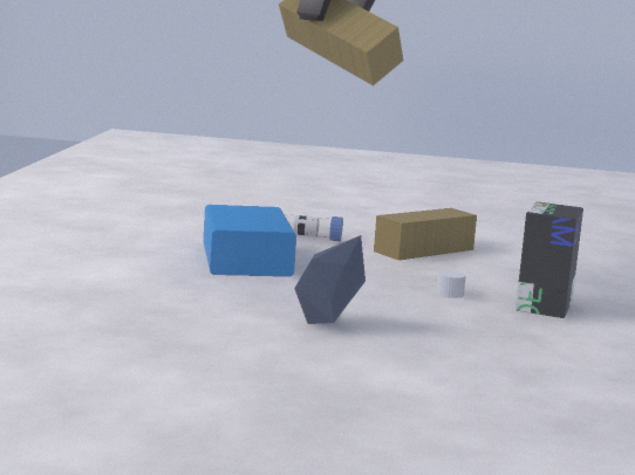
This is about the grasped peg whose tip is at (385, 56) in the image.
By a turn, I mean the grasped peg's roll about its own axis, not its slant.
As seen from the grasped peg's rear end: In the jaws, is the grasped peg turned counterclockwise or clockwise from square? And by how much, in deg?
21 degrees counterclockwise
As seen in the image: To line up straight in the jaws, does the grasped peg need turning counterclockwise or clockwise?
Counterclockwise
